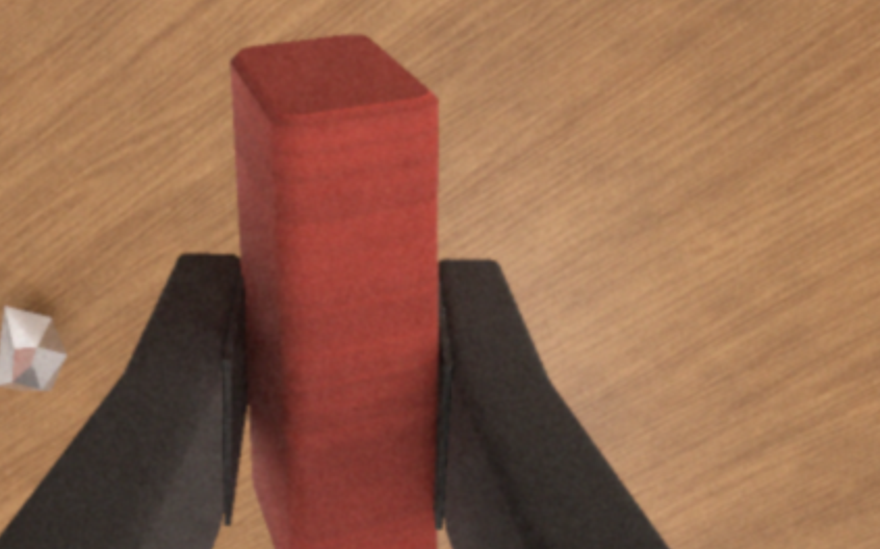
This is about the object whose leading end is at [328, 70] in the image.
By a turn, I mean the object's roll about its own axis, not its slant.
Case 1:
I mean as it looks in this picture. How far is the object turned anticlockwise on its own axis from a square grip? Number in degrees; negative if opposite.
18
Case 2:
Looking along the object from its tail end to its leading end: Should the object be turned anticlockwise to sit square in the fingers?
yes
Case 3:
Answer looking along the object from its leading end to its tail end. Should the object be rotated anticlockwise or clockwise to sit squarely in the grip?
clockwise
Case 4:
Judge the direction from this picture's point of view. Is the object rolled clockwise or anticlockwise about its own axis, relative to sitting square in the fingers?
anticlockwise
